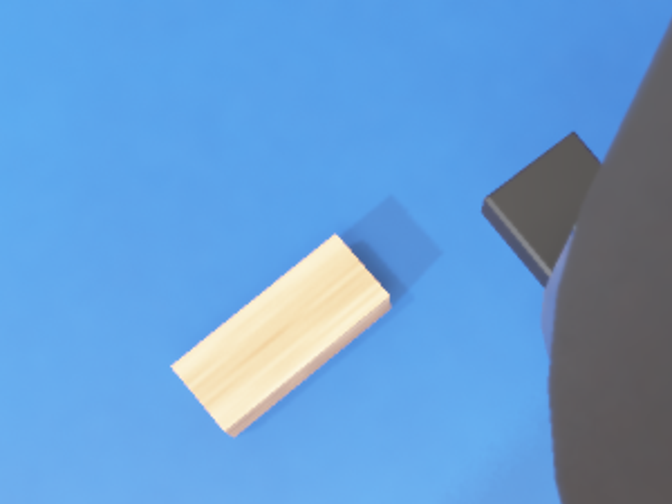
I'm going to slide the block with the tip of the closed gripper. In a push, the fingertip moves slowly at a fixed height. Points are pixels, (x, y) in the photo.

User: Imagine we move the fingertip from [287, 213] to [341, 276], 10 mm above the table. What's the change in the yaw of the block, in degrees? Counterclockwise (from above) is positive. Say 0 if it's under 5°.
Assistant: -30
